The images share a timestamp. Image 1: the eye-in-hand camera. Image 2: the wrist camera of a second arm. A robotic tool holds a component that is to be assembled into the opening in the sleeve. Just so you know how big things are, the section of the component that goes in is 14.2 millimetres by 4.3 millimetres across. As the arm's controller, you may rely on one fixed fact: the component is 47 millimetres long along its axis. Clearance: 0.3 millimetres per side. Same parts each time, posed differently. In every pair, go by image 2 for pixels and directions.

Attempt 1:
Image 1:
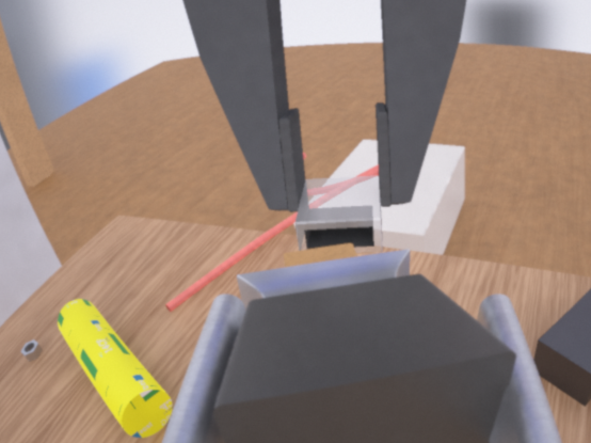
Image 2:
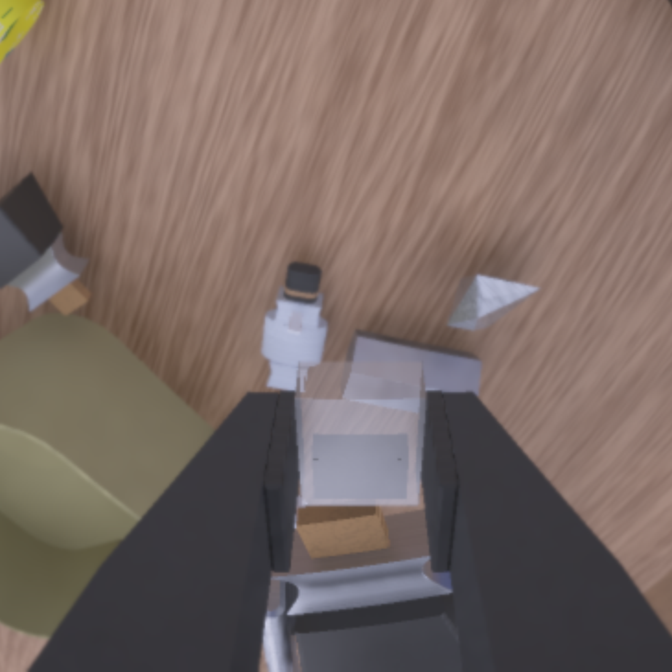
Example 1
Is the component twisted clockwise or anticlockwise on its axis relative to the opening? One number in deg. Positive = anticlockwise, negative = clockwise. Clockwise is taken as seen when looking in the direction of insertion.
-1
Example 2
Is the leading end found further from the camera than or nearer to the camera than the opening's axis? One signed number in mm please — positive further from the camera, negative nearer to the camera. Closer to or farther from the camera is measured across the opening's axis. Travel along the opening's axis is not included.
0.4
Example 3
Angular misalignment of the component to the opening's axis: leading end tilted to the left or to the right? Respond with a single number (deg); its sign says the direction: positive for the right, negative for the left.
-13

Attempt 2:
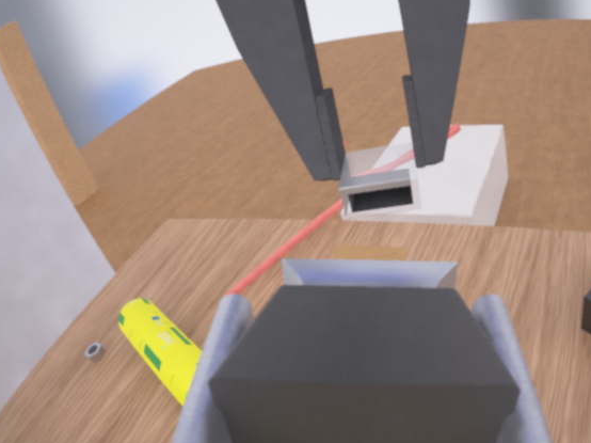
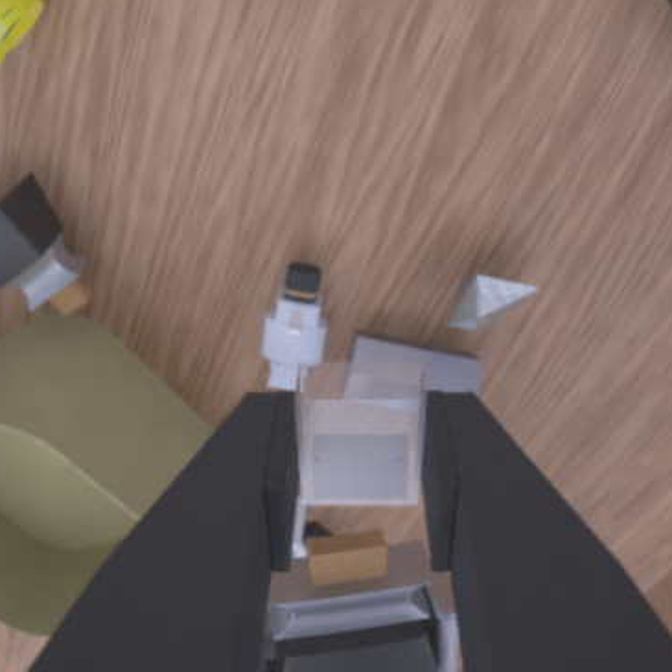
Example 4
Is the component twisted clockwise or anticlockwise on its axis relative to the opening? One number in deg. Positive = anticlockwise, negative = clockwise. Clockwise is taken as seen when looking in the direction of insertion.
-11
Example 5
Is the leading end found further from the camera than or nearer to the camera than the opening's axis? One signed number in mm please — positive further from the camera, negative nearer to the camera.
2.9
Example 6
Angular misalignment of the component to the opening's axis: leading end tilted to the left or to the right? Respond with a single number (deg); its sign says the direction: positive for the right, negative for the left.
0
